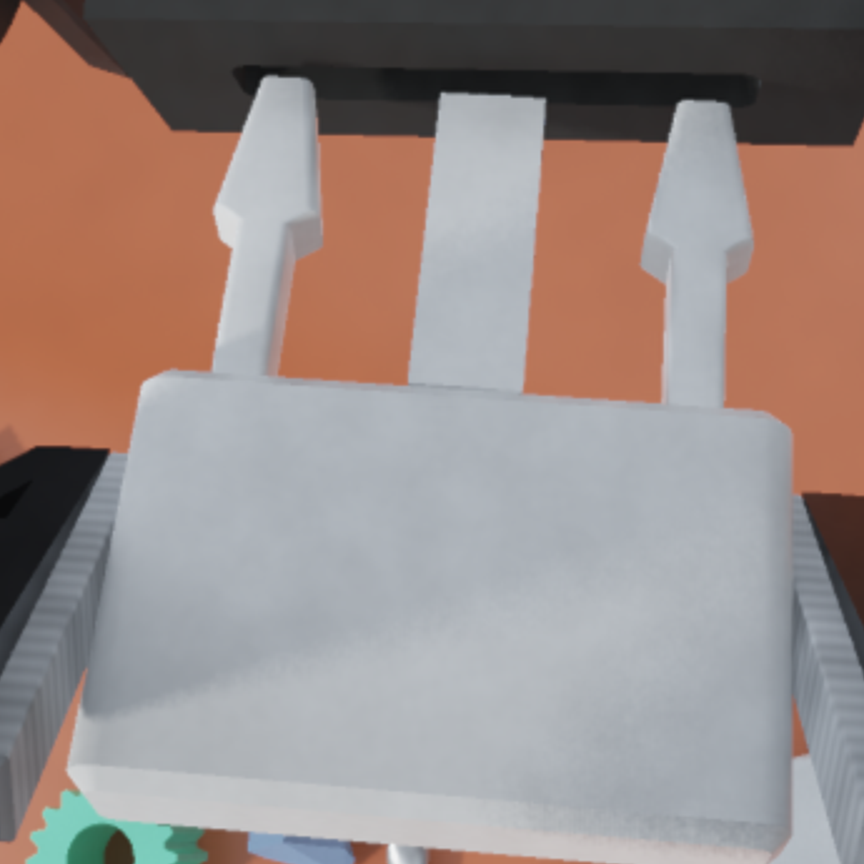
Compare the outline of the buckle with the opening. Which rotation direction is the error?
Clockwise
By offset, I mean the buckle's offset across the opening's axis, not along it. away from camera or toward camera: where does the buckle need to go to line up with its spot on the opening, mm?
away from camera, 2 mm
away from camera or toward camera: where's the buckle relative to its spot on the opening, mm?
toward camera, 2 mm
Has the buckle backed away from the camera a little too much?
No
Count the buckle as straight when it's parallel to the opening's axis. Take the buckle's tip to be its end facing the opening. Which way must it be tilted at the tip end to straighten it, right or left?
left
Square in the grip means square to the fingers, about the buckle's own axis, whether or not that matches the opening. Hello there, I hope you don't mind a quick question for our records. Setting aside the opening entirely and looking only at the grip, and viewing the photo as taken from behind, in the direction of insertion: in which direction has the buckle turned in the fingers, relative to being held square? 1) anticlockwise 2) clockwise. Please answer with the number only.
1
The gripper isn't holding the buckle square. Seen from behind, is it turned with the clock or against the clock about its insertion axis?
It's turned against the clock.
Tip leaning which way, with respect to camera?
Away from the camera.
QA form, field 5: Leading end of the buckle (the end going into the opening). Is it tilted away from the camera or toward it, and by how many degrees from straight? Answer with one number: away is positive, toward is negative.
19.1°
